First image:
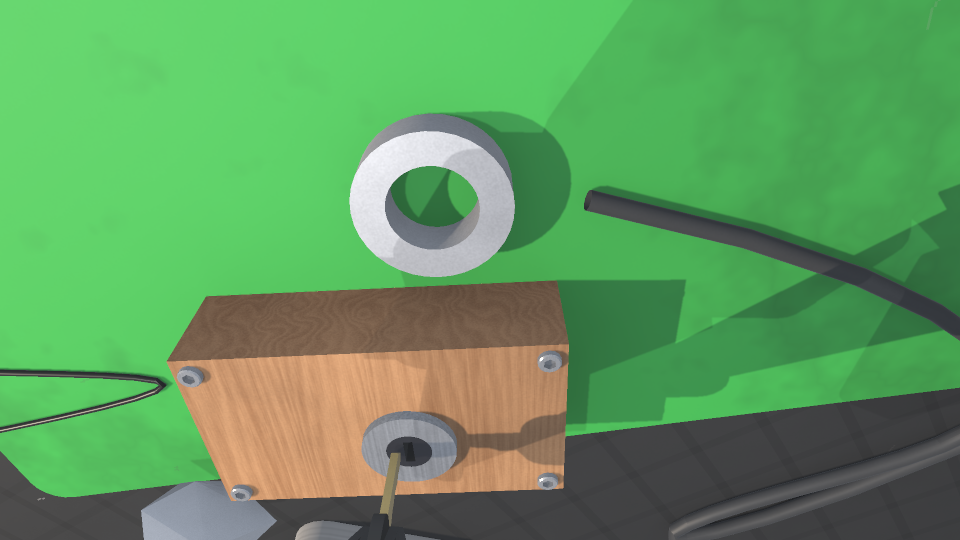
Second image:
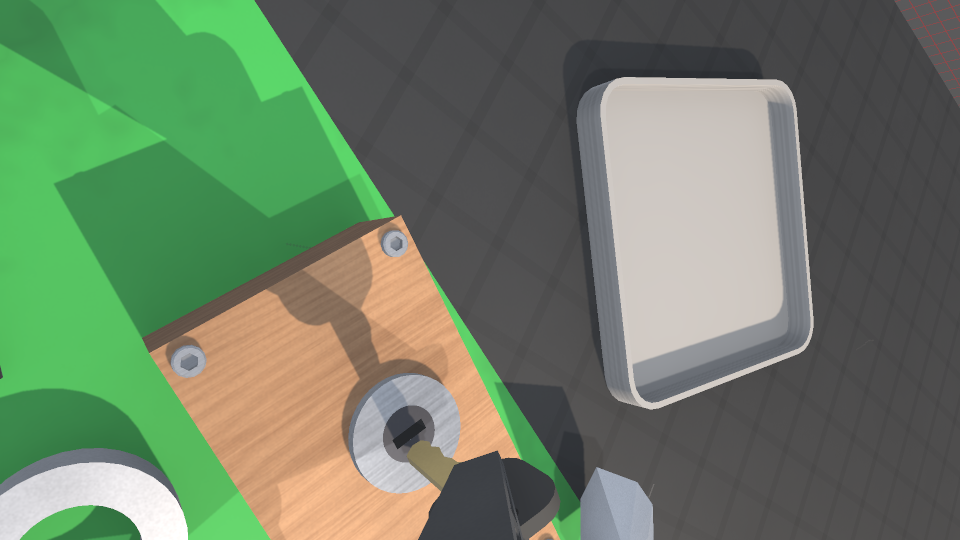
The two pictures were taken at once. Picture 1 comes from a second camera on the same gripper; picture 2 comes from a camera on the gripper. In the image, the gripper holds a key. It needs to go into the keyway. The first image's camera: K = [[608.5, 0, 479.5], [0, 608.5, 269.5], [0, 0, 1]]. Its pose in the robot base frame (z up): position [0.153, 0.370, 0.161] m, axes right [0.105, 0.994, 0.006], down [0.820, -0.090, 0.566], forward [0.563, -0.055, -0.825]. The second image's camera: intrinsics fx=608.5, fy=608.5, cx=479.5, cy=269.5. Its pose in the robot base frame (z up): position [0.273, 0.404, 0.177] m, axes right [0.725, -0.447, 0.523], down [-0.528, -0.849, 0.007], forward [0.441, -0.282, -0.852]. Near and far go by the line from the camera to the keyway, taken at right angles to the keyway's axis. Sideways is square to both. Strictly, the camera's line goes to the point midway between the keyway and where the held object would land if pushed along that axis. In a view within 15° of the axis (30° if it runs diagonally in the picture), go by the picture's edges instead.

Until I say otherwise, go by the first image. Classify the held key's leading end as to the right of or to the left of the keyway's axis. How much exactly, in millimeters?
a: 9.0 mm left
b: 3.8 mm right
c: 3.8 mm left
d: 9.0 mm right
c
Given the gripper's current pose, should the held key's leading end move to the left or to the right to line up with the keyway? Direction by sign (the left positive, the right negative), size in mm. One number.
-3.8
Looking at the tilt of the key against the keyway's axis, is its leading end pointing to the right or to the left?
right
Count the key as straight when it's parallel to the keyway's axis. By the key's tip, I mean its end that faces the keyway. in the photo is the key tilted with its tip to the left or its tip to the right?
right
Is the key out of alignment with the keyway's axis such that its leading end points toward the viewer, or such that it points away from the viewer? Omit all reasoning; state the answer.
away
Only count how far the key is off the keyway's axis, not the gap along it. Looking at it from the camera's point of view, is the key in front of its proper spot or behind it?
behind
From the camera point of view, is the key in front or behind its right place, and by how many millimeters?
Behind, 0.8 mm
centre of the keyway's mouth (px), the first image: (409,451)
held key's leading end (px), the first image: (396,455)
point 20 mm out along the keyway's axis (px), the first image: (403,507)
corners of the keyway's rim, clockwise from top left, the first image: (402,442), (412,442), (415,461), (406,461)
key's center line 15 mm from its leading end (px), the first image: (389,494)
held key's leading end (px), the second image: (418,446)
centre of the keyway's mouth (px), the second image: (409,433)
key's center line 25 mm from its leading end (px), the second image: (462,482)
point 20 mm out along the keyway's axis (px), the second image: (446,454)
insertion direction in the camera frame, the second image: [-0.52, -0.01, 0.85]
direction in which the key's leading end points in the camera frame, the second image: [-0.48, -0.06, 0.88]
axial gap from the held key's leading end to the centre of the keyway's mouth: 1.2 mm
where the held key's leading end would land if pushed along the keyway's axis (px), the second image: (416,445)
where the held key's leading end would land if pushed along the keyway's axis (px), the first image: (397,452)
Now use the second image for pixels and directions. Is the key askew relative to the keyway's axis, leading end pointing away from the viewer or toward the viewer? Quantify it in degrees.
1° away
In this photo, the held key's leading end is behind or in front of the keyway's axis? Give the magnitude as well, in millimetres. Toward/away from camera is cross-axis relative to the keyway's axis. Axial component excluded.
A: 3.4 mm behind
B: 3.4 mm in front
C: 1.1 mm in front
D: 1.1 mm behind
A
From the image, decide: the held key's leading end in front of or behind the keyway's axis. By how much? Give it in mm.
3.4 mm behind
